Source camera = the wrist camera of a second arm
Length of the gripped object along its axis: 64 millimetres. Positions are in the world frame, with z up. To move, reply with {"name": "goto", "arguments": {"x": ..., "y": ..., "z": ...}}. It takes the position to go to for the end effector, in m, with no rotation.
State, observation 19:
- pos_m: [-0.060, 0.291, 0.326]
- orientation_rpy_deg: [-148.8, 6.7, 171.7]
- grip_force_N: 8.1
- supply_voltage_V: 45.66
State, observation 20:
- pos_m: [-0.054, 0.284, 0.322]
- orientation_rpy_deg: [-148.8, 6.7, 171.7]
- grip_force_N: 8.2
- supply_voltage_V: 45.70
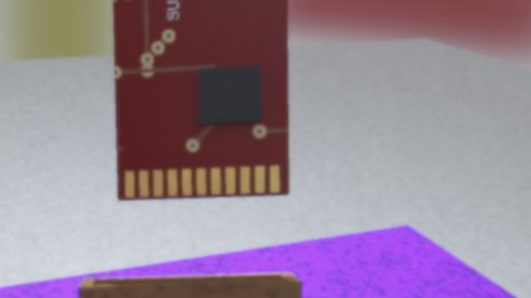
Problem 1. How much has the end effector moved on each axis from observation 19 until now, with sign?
[0.006, -0.007, -0.004]

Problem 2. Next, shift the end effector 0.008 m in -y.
{"name": "goto", "arguments": {"x": -0.054, "y": 0.276, "z": 0.322}}
